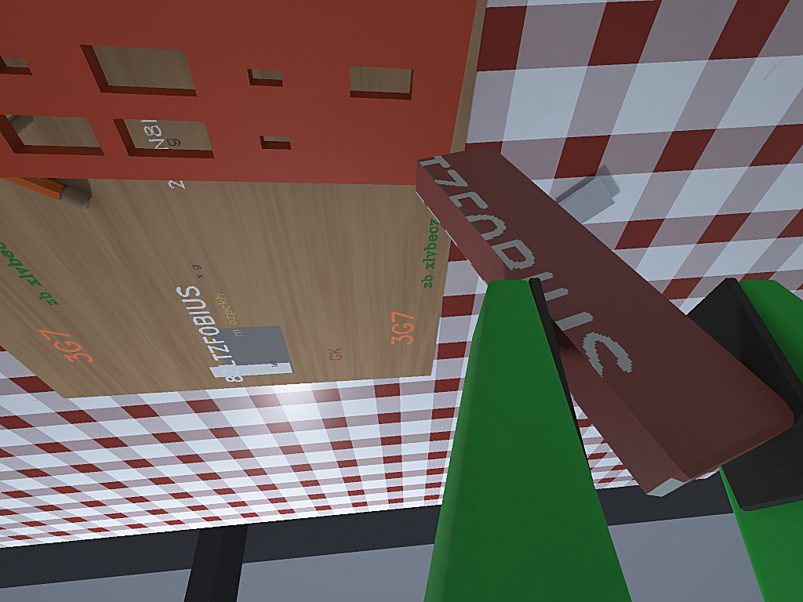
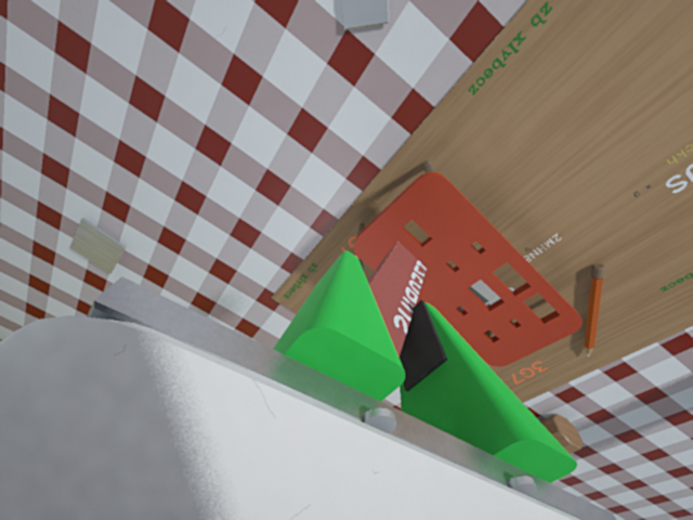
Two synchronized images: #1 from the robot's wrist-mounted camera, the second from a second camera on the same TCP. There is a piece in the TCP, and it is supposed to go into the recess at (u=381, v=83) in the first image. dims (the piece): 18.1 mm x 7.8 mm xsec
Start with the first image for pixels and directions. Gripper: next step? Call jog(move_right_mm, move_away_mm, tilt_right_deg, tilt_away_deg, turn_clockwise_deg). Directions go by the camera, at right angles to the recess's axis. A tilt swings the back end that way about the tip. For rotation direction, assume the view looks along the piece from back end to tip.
jog(-12.1, -5.5, -16, -5, 4)
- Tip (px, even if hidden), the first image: (451, 167)
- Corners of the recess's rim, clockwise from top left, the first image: (349, 65), (414, 69), (411, 100), (350, 97)
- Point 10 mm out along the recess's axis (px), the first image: (383, 96)
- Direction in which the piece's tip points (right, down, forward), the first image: [-0.37, -0.69, 0.62]
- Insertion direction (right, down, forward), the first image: [-0.09, -0.73, 0.68]
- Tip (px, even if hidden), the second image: (407, 259)
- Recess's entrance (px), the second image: (417, 233)
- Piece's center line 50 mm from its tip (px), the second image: (382, 308)
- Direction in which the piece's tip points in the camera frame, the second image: [0.34, -0.33, 0.88]
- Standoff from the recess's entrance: 0.0470 m
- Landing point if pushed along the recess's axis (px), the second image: (403, 219)
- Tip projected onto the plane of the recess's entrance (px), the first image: (424, 89)
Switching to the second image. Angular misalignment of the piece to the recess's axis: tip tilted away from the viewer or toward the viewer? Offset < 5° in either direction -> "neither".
Away
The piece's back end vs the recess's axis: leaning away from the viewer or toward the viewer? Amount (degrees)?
Toward, 13°
